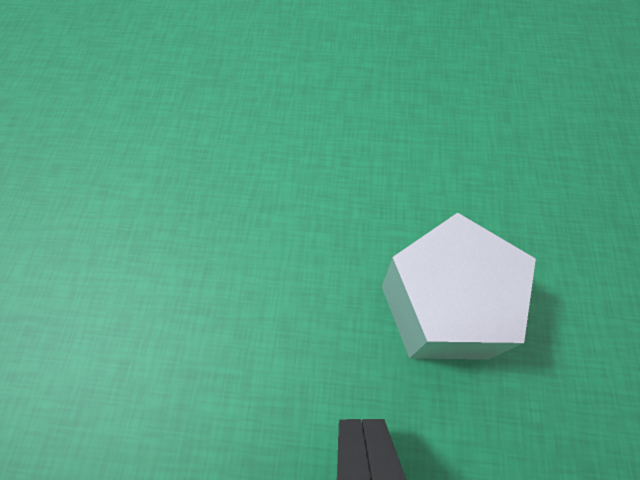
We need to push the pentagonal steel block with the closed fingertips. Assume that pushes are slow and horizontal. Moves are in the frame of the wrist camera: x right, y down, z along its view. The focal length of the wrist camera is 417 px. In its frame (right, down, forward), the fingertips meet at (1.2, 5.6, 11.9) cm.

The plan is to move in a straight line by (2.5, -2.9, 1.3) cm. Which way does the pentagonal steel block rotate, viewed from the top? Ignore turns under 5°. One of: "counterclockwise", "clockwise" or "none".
none

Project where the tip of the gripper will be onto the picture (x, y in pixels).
(435, 323)

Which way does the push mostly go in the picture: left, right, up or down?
up

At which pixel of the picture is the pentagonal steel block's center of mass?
(453, 294)
